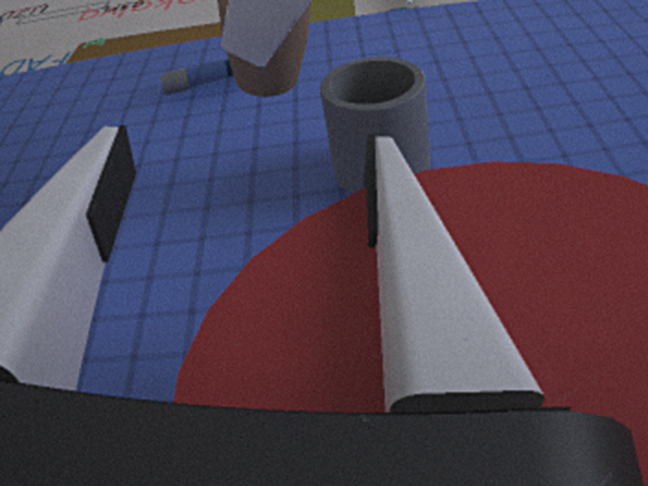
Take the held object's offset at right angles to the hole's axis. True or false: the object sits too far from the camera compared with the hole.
True

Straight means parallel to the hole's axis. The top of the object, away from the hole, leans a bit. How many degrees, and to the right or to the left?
9° to the right

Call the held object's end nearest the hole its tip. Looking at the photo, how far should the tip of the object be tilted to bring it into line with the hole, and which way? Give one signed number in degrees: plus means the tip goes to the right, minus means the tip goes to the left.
9°

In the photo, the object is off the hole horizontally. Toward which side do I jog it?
The right side

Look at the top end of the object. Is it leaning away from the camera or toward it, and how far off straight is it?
Toward the camera, 10 degrees

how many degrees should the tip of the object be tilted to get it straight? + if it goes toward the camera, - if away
+10°
